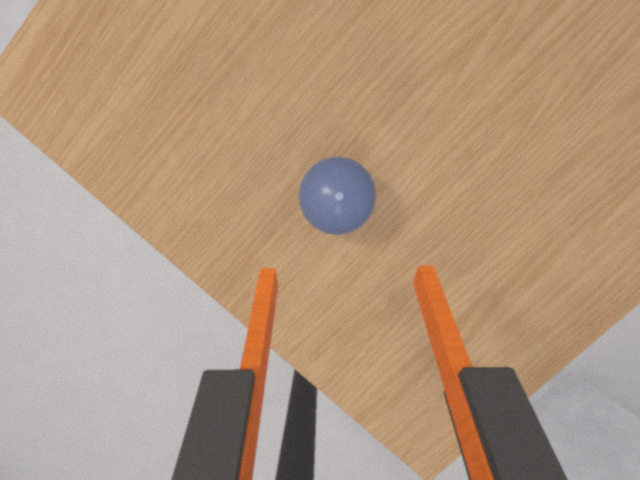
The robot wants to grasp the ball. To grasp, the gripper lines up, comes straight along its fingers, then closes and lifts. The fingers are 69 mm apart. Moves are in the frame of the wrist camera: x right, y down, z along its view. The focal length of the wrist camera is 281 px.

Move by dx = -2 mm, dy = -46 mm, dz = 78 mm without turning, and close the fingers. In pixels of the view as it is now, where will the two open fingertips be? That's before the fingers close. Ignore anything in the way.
[289, 204] and [378, 202]

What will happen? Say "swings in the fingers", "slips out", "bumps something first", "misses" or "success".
success

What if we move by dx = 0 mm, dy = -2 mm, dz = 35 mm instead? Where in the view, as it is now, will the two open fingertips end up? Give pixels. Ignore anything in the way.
[285, 265] and [395, 263]

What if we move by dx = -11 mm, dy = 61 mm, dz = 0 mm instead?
[255, 397] and [393, 396]
